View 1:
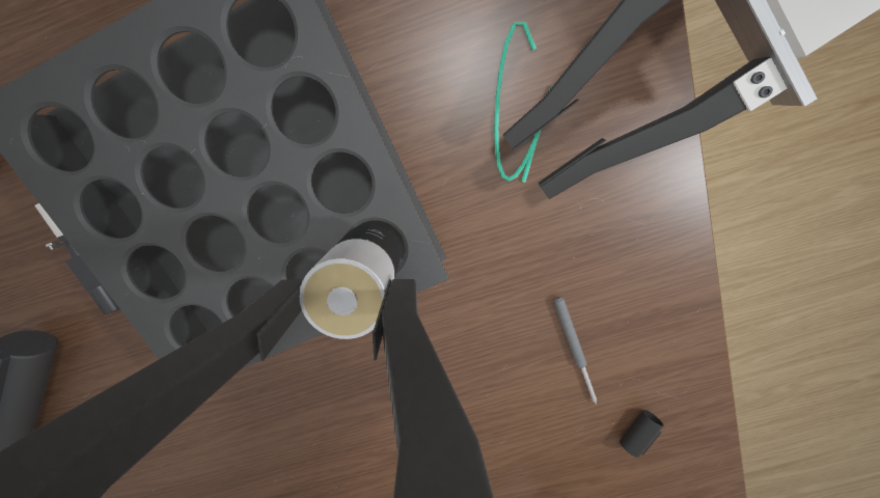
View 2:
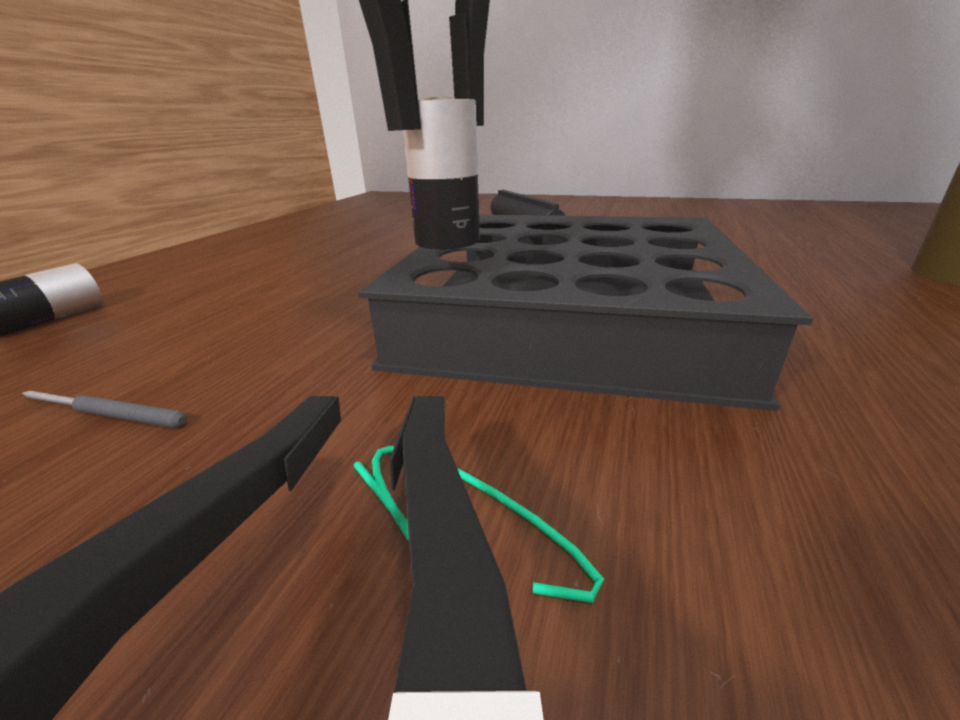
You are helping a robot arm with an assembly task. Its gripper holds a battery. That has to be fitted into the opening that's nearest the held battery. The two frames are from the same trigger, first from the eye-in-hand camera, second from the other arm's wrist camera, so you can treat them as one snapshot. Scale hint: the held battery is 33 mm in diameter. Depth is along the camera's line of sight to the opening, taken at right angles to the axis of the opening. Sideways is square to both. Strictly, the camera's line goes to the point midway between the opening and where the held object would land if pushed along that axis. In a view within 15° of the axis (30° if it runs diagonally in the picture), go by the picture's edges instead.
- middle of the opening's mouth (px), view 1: [375, 249]
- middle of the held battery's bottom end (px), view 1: [369, 254]
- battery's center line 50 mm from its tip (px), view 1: [349, 289]
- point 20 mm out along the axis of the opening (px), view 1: [370, 259]
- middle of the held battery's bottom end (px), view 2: [447, 241]
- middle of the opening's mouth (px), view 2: [446, 274]
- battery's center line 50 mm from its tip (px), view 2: [440, 129]
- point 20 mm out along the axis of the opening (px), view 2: [443, 236]
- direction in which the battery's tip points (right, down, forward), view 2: [0.03, 0.87, 0.49]
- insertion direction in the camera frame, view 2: [0.03, 0.87, 0.49]
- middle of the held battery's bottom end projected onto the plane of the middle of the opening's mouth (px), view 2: [450, 275]
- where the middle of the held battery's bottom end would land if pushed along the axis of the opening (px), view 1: [375, 245]
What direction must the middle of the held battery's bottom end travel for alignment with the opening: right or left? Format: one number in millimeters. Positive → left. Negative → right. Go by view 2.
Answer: +2.0
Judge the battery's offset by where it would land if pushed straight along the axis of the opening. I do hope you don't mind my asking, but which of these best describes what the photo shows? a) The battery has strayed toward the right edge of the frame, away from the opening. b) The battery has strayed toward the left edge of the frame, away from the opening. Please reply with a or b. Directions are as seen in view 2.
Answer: a
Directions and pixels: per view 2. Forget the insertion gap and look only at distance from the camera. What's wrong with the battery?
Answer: Too close to the camera.
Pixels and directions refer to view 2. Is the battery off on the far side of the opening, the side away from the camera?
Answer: No
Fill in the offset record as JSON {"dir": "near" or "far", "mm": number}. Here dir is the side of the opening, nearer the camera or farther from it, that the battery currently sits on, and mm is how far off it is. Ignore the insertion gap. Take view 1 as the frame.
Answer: {"dir": "near", "mm": 2.0}
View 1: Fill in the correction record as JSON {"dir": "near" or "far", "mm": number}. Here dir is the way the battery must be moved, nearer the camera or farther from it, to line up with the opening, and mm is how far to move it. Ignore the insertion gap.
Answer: {"dir": "far", "mm": 2.0}
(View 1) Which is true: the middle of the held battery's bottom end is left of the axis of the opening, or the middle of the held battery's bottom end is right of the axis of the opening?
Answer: left
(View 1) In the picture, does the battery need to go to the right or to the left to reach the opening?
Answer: It needs to go to the right.
